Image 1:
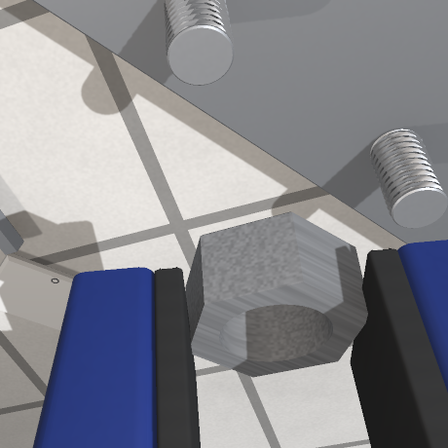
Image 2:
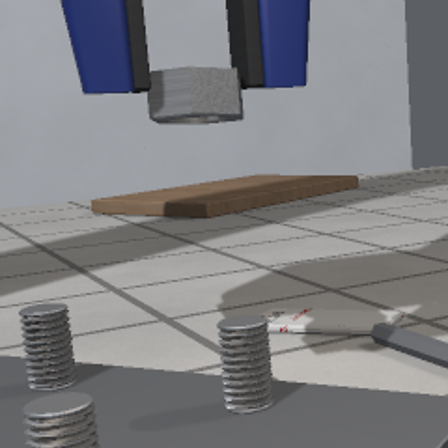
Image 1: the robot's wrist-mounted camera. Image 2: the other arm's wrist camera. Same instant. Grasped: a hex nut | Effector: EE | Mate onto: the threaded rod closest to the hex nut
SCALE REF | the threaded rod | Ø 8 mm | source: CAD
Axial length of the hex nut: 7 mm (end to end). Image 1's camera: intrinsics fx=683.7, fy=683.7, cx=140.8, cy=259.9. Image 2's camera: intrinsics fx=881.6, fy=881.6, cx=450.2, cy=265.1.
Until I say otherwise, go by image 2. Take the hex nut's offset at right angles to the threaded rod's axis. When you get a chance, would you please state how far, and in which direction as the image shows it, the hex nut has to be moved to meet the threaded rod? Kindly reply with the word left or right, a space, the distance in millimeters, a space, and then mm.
right 3.9 mm
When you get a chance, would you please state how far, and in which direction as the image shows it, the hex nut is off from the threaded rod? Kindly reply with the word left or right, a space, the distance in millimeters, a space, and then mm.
left 3.9 mm
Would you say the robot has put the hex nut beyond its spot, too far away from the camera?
Yes
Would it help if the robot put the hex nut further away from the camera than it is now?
No
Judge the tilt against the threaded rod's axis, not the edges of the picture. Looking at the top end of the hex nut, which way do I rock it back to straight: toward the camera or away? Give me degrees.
Toward the camera, 7°
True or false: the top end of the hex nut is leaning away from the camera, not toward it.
True
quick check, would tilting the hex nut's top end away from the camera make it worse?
yes
